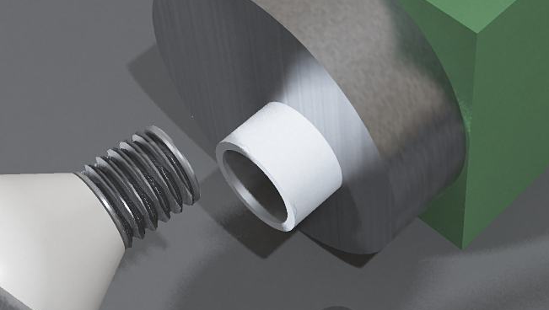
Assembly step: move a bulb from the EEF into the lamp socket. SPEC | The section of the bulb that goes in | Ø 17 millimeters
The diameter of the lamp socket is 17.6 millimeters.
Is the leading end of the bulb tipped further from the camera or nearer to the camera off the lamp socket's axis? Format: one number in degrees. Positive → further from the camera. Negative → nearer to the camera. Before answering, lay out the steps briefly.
Leading end at (174, 161)
30 mm back along its center line: (33, 254)
If it were straight, that would be at (45, 266)
The difference has a component of 2.1 px further from the camera
At about 1.2 px/mm, that's 2.1 / 1.2 = 1.8 mm
Its back end leans asin(1.8 / 30) = 3° that way, so its leading end points nearer to the camera
Answer: -3
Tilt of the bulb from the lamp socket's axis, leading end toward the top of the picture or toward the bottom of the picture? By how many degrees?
5 degrees down
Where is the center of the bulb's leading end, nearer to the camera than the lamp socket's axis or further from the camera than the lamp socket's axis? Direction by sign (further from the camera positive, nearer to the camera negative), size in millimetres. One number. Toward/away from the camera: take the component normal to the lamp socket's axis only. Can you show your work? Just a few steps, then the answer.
Leading end at (174, 161), lamp socket at (254, 187)
Gap along the axis ≈ 11.3 mm
Pushed straight in, it lands at (219, 125)
Its miss has a component of 12.8 px nearer to the camera
Scale that way ≈ 1.9 px/mm
Offset = 12.8 / 1.9 = 6.7 mm
Answer: -6.7
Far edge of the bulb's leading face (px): (167, 169)
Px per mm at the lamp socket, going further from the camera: 1.9
